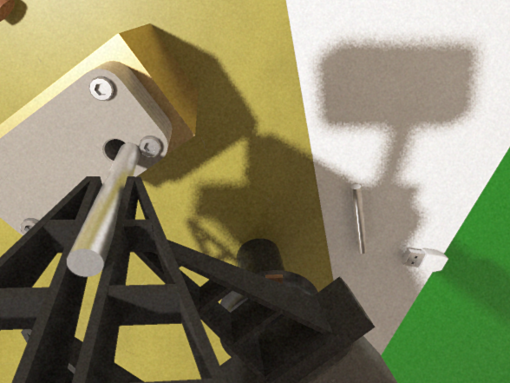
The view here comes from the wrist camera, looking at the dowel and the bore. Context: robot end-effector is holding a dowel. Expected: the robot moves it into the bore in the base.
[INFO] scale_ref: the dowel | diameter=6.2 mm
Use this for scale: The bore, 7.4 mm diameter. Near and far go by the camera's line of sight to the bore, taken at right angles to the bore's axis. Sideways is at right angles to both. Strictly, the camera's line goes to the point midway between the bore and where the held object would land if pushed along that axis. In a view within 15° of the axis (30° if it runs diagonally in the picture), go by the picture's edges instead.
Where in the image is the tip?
[129, 152]

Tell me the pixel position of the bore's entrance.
[116, 151]

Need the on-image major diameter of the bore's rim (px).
26 px

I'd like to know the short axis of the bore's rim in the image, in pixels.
22 px

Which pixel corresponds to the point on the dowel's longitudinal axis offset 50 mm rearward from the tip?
[88, 255]

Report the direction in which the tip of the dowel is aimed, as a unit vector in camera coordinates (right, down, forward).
[-0.12, -0.46, 0.88]

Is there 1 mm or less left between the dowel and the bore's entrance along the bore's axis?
Yes

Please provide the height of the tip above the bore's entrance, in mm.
0 mm

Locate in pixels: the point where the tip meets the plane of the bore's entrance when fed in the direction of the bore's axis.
[129, 152]

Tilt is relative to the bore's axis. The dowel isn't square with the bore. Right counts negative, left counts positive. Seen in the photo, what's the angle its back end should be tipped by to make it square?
2°

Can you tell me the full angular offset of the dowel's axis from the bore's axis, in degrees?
2°
